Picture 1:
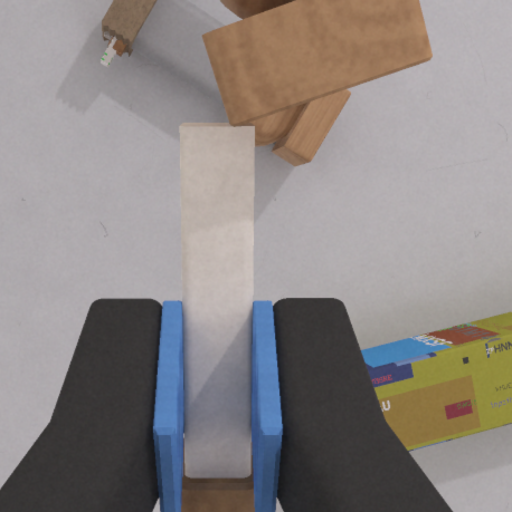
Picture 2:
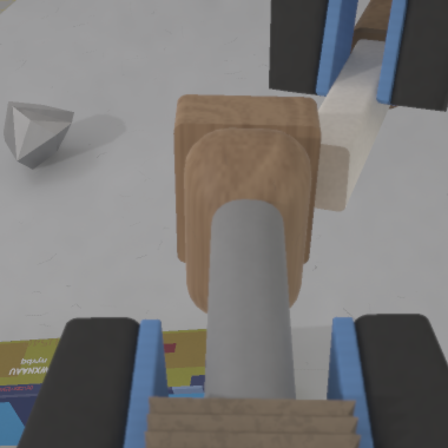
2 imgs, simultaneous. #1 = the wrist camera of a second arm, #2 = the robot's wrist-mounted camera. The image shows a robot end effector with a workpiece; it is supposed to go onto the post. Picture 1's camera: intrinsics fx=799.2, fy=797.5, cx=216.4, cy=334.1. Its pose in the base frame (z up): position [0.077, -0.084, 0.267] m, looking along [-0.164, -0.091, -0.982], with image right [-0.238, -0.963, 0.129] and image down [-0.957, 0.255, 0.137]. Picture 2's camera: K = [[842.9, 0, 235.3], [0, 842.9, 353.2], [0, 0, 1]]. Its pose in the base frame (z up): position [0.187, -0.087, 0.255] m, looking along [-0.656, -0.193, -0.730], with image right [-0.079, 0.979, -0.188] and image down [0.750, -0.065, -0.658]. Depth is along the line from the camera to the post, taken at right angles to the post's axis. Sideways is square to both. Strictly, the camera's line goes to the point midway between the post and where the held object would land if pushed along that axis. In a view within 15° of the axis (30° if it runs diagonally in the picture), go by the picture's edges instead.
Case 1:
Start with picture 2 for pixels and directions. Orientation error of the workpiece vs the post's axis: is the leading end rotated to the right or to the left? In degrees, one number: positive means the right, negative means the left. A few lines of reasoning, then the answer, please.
Leading end at [244, 167]
50 mm back along its center line: [247, 414]
If it were straight, that would be at [98, 394]
The difference has a component of 139.0 px to the right
At about 9.56 px/mm, that's 139.0 / 9.56 = 14.5 mm
Its rear end leans asin(14.5 / 50) = 17° that way, so its leading end points to the left
Answer: -17

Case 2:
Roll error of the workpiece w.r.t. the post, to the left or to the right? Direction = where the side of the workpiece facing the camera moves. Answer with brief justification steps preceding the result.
Across its leading end, its midline runs from [178, 165] to [311, 168]
Matched to the post, that would run from [178, 168] to [311, 166]
So it's rolled about 2° to the right
Answer: Right

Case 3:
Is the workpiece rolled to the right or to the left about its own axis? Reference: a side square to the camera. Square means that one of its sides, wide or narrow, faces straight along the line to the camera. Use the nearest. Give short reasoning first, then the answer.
Across its leading end, its midline runs from [178, 165] to [311, 168]
Square to the camera, that would run from [178, 168] to [311, 166]
So it's rolled about 2° to the right
Answer: Right

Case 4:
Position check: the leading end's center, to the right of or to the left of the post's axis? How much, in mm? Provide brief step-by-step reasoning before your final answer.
Leading end at [244, 167], post at [322, 177]
Gap along the axis ≈ 3.1 mm
Pushed straight on, it lands at [251, 157]
Its miss has a component of 71.4 px to the left
Scale that way ≈ 6.72 px/mm
Offset = 71.4 / 6.72 = 10.6 mm
Answer: 10.6 mm left

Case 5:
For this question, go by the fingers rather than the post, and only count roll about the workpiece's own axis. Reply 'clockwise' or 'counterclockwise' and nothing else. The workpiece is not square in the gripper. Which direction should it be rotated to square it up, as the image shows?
counterclockwise

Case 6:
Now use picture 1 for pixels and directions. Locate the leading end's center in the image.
[321, 93]

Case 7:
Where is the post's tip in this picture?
[217, 124]

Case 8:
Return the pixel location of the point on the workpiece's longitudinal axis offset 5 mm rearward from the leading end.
[308, 46]

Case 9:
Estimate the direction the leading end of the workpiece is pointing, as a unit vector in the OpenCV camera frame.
[0.32, 0.91, 0.26]

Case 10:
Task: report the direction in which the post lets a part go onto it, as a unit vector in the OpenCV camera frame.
[0.00, 0.96, 0.29]

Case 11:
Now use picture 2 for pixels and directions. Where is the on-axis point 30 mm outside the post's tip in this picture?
[262, 296]

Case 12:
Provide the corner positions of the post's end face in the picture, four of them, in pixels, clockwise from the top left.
[298, 140], [350, 147], [345, 212], [295, 204]

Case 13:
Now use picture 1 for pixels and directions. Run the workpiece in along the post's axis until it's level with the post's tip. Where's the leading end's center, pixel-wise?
[320, 124]

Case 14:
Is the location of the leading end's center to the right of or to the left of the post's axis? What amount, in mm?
11.0 mm right

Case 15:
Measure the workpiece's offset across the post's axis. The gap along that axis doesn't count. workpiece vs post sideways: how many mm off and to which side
11.0 mm, right

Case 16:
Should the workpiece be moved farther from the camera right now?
Yes

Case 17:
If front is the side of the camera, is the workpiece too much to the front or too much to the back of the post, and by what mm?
Too much to the front, 0.9 mm.
